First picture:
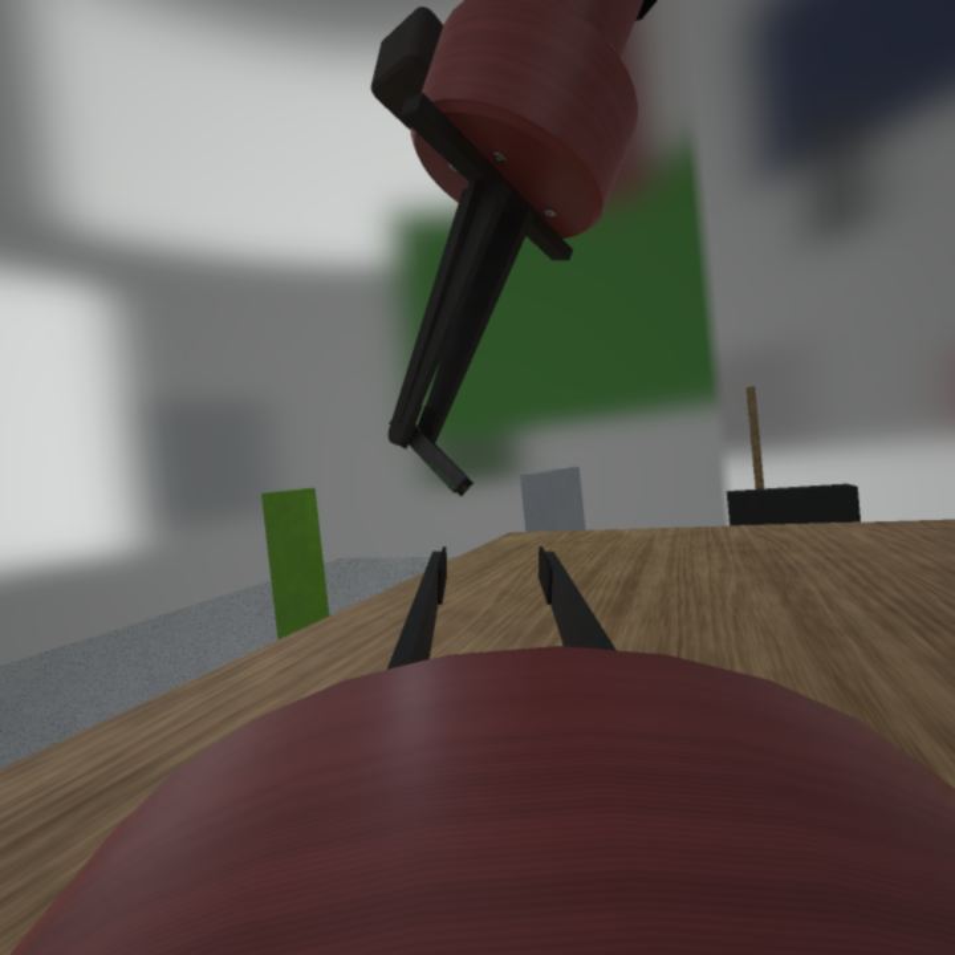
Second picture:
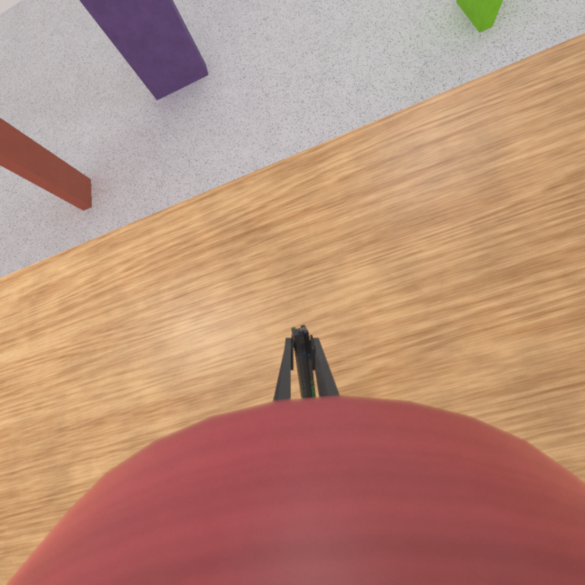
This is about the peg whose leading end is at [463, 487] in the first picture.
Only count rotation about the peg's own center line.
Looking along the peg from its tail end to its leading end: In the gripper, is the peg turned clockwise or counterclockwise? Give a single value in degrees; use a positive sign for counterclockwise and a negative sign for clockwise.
14.9
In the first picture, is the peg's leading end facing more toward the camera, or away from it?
Toward
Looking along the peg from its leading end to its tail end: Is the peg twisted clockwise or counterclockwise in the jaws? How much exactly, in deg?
14.9 degrees clockwise
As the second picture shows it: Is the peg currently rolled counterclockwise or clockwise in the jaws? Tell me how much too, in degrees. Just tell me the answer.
14.9 degrees counterclockwise
